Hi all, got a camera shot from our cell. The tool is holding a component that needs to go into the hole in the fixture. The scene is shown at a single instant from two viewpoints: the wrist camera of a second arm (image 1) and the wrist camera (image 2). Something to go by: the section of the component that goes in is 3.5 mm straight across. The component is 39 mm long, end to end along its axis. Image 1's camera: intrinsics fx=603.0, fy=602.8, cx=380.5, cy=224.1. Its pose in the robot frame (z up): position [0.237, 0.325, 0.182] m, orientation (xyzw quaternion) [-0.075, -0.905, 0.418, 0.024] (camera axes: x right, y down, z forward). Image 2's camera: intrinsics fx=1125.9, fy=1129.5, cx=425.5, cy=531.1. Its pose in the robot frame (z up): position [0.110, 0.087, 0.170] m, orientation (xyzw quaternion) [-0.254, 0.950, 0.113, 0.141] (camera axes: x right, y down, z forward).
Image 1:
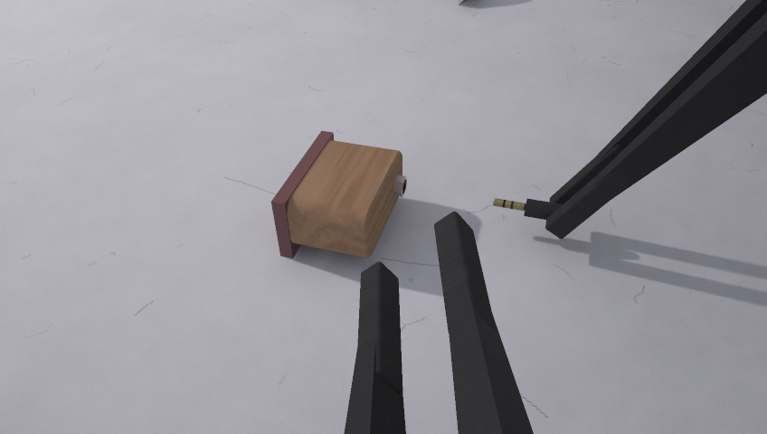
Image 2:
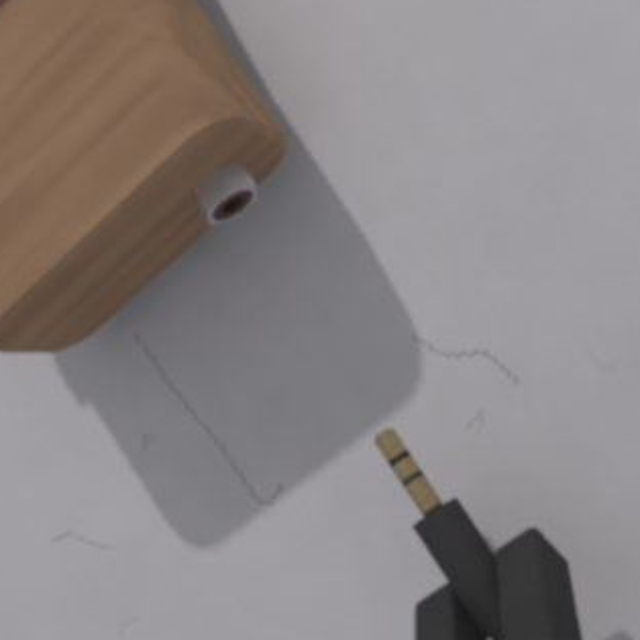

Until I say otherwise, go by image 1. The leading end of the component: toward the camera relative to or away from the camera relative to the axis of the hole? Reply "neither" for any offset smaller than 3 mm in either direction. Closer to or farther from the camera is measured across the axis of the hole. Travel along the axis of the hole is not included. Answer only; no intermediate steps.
neither

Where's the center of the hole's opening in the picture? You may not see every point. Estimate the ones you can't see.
[404, 186]

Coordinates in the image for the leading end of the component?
[493, 201]

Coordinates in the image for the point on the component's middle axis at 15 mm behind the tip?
[527, 207]

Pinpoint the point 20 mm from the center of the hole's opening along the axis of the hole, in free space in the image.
[447, 193]

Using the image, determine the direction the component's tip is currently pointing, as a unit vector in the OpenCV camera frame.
[-0.96, -0.18, 0.24]

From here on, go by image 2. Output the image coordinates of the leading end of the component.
[382, 432]

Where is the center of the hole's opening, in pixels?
[232, 205]

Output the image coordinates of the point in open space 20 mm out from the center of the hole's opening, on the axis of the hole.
[305, 315]

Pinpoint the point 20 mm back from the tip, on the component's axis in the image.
[457, 546]

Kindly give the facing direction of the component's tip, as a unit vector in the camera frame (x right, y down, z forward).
[-0.55, -0.83, 0.07]

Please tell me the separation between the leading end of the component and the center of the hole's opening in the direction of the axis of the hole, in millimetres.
41.0

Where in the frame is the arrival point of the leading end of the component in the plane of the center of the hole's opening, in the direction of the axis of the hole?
[232, 205]

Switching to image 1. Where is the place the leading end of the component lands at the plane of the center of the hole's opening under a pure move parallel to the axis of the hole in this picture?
[404, 186]

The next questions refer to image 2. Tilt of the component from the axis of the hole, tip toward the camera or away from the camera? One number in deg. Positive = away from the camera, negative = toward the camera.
0
